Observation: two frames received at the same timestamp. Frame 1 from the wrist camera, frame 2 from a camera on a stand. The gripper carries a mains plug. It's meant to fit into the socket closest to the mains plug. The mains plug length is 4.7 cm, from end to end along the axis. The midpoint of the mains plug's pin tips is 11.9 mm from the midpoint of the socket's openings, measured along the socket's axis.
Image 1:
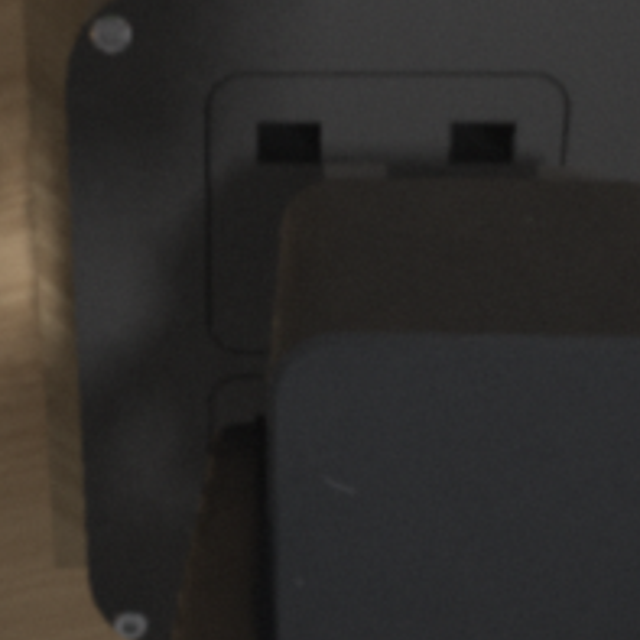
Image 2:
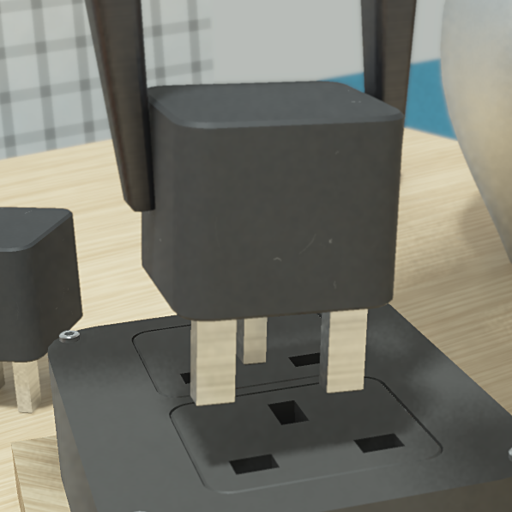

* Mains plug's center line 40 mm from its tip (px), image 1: [500, 481]
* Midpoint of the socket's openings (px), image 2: [300, 429]

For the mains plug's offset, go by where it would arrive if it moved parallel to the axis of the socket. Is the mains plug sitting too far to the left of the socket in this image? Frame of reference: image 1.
No
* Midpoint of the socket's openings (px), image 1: [382, 218]
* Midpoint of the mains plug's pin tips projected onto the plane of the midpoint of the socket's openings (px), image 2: [263, 436]
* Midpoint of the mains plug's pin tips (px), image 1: [456, 262]

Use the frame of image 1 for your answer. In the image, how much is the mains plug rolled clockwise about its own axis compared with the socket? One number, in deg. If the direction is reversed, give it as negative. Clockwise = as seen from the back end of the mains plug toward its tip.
-1

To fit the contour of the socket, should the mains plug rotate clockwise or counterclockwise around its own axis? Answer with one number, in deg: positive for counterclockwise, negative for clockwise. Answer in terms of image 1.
-1

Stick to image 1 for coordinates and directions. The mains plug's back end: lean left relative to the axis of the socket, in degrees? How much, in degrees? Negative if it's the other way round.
4

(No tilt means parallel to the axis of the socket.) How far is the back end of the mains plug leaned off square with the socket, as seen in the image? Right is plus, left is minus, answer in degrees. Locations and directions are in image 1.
-4°
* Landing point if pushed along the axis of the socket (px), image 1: [439, 217]
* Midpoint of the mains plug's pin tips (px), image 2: [260, 373]
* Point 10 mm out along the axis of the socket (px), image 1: [392, 256]
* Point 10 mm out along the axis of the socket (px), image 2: [298, 377]
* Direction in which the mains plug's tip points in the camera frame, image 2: [-0.02, 0.95, 0.32]
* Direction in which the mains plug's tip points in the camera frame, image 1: [0.08, -0.35, 0.93]
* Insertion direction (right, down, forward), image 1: [0.01, -0.35, 0.94]
